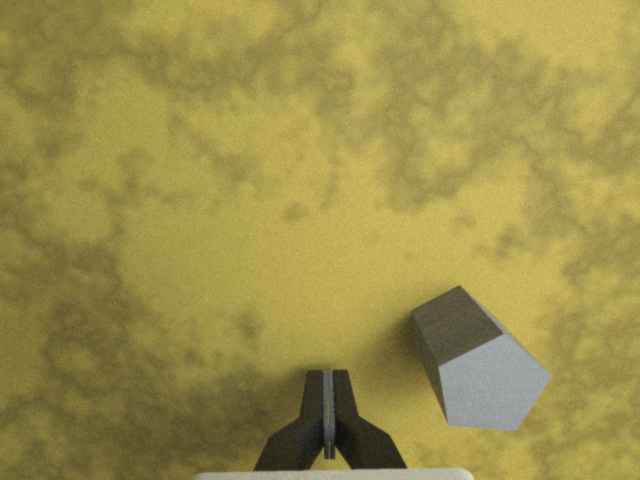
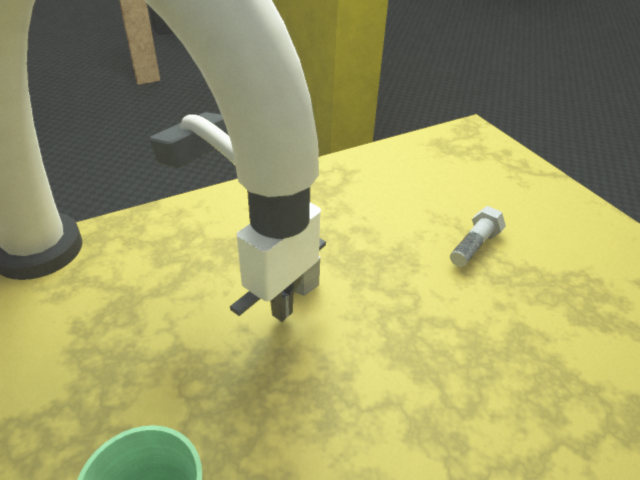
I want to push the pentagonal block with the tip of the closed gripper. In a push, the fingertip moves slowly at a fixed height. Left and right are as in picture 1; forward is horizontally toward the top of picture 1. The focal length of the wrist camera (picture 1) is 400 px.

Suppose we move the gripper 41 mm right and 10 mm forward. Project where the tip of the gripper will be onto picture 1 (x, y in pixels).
[434, 362]

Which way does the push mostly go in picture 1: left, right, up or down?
right

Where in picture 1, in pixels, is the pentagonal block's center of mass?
[468, 353]

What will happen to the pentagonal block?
It slides, and turns counterclockwise by about 25° (seen from above).
